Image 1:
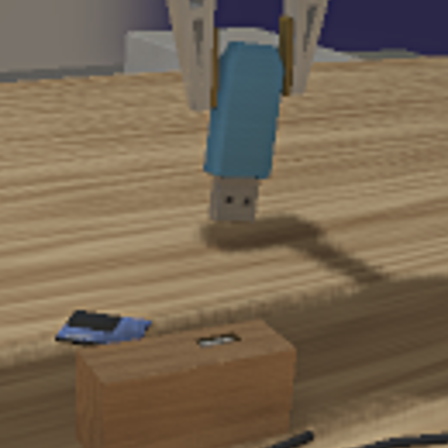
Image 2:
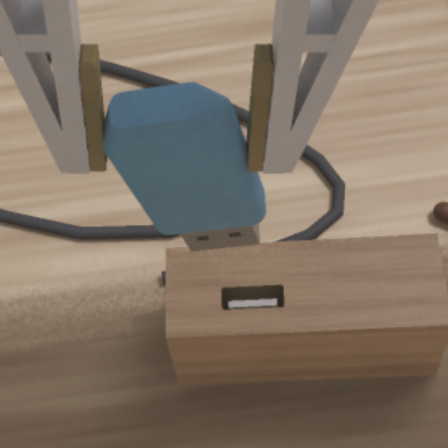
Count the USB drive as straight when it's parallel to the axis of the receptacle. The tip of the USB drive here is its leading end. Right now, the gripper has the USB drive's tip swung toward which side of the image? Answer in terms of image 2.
Right
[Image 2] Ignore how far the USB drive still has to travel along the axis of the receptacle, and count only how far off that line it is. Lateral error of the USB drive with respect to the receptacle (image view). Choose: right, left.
Left
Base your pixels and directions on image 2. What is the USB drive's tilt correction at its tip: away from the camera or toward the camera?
The tip needs 6.4° toward the camera.
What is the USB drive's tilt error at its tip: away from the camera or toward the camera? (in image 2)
The tip is off by 6.4° away from the camera.
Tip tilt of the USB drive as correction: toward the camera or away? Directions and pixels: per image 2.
As correction, the tip should be tilted 6.4° toward the camera.
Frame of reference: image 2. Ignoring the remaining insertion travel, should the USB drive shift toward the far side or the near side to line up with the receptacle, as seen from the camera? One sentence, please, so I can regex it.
It should shift toward the far side.
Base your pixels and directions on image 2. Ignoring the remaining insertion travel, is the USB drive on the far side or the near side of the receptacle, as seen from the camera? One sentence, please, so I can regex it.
It is on the near side.
